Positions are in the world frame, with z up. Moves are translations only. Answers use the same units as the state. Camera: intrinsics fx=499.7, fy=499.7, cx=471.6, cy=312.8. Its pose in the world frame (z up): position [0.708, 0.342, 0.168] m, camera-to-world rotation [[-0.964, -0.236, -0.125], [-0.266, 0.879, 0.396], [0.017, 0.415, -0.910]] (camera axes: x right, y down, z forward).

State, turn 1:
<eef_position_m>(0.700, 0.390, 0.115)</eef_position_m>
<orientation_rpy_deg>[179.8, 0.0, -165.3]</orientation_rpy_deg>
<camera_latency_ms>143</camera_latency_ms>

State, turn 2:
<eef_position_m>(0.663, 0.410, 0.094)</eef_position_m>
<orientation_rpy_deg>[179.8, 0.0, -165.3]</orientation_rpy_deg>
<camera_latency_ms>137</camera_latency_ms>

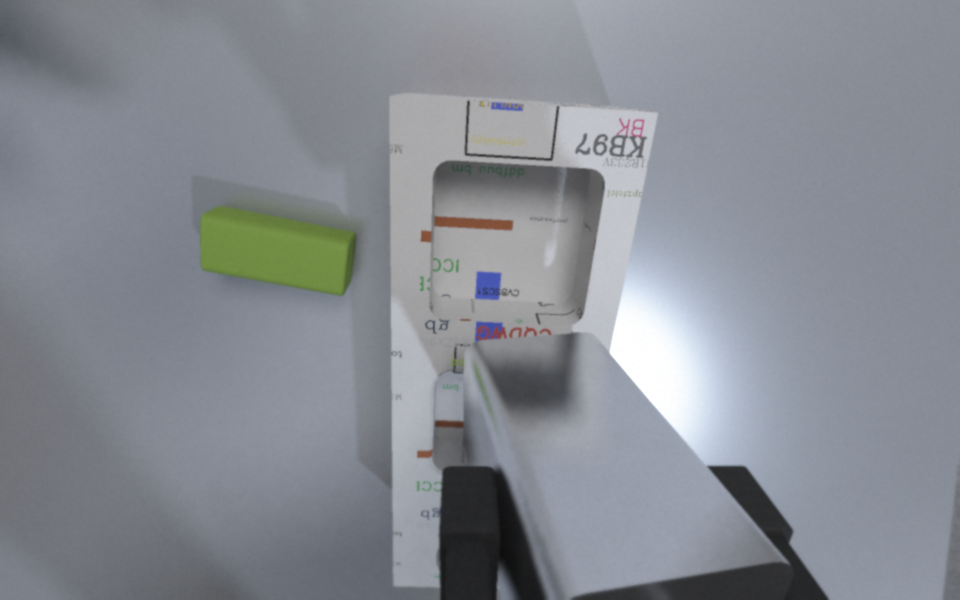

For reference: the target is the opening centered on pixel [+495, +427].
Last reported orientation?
[179.8, 0.0, -165.3]

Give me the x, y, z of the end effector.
(0.663, 0.410, 0.094)

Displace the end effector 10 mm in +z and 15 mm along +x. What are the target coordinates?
(0.678, 0.410, 0.104)

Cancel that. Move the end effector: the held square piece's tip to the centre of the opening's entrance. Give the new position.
(0.665, 0.433, 0.080)
